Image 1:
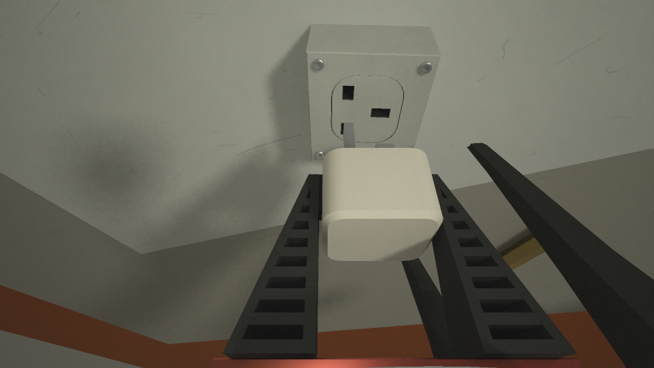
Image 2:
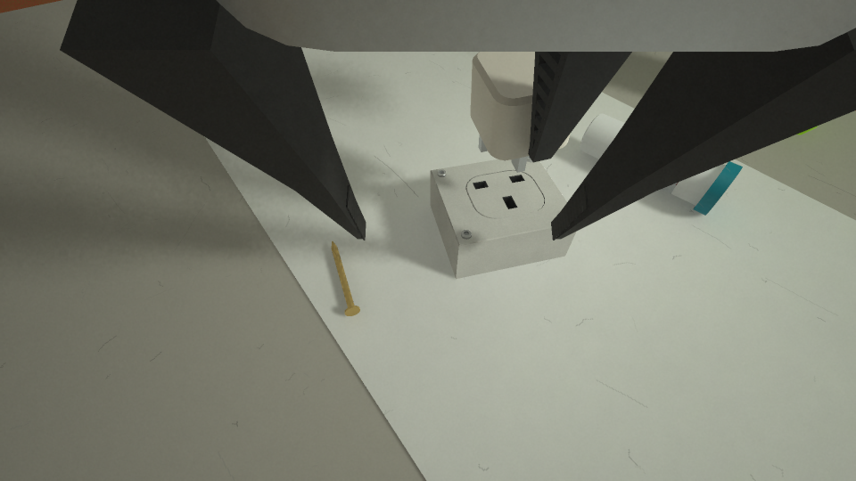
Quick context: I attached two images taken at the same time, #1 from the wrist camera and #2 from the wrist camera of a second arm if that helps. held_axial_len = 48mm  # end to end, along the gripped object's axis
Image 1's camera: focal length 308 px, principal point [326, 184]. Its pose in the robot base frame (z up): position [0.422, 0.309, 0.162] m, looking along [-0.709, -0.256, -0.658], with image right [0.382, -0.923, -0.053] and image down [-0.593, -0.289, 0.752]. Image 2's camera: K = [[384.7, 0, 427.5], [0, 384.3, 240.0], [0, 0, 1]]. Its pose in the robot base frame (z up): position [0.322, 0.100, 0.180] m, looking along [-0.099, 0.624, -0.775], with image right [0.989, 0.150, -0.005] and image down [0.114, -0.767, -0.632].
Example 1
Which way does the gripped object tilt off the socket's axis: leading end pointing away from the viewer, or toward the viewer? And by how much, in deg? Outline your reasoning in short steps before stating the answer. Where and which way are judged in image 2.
Leading end at [512, 157]
30 mm back along its center line: [520, 106]
If it were straight, that would be at [523, 103]
The difference has a component of 2.9 px toward the viewer
At about 1.23 px/mm, that's 2.9 / 1.23 = 2.4 mm
Its back end leans asin(2.4 / 30) = 5° that way, so its leading end points away from the viewer
=> Away, 5°
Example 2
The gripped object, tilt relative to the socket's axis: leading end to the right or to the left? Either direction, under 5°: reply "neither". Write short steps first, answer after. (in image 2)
Leading end at [512, 157]
30 mm back along its center line: [520, 106]
If it were straight, that would be at [523, 103]
The difference has a component of 2.3 px to the left
At about 2.29 px/mm, that's 2.3 / 2.29 = 1.0 mm
Its back end leans asin(1.0 / 30) = 2° that way, so its leading end points to the right
=> neither
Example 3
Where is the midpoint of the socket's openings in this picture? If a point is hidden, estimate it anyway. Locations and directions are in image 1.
[365, 112]
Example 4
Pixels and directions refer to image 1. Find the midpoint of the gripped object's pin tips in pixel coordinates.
[367, 145]
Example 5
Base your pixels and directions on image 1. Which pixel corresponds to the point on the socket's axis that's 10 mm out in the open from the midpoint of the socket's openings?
[366, 124]
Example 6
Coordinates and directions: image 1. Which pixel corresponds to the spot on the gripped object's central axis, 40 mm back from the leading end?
[376, 222]
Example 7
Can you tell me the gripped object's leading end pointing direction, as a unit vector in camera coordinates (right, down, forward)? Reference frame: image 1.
[0.00, -0.80, 0.61]
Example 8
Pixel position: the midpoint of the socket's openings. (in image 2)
[504, 193]
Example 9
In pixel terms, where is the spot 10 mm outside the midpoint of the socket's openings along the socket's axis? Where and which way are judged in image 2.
[507, 179]
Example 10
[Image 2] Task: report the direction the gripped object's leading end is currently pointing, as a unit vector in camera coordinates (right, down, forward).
[0.06, 0.58, 0.81]
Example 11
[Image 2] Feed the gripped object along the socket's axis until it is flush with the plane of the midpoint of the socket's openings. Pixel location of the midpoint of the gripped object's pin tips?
[504, 193]
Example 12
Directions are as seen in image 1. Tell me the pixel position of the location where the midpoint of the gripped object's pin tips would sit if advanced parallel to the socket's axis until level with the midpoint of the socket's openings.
[366, 112]
